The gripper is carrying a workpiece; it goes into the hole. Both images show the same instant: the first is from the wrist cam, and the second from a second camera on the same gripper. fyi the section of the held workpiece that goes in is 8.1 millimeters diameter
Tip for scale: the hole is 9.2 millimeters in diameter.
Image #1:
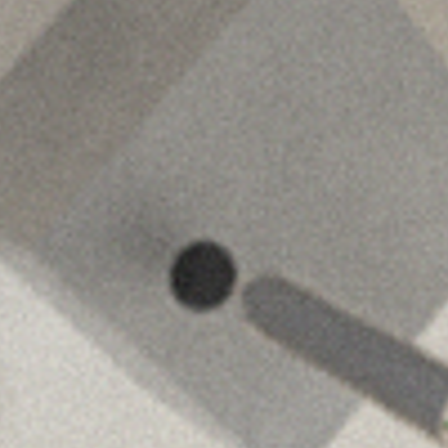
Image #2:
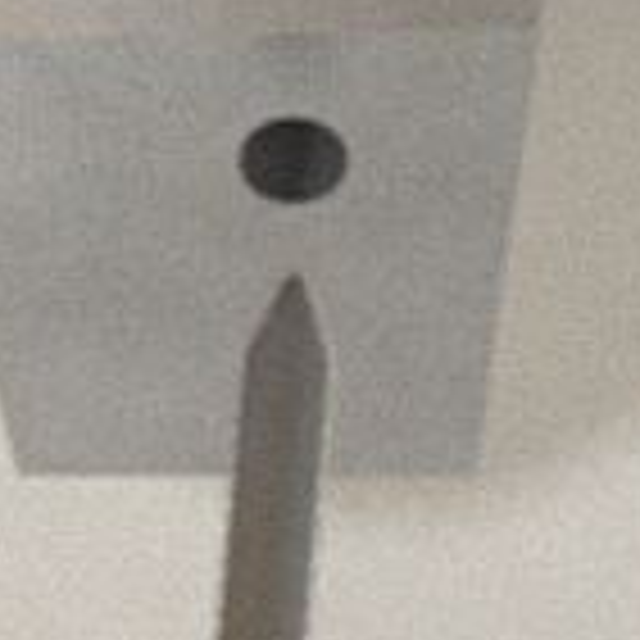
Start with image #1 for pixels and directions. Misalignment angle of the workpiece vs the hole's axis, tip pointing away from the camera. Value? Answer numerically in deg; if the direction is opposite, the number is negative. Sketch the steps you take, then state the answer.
If it were straight, the workpiece would be seen about 29° from end-on
It's seen about 31° from end-on
Its tail end leans 31 - 29 = 2° away from the camera, so its tip points towards the camera
So: -2

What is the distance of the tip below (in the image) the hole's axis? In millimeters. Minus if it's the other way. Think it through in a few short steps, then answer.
Tip at (240, 287), hole at (203, 276)
Gap along the axis ≈ 9.9 mm
Pushed straight in, it lands at (205, 269)
Its miss has a component of 7.2 px up in the image
Scale that way ≈ 8.07 px/mm
Offset = 7.2 / 8.07 = 0.9 mm
So: -0.9
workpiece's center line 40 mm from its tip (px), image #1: (420, 389)
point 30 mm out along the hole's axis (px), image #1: (318, 335)
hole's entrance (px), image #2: (292, 162)
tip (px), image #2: (294, 275)
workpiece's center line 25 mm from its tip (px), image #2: (269, 551)
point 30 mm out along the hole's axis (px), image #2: (280, 493)
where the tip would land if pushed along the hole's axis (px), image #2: (298, 169)
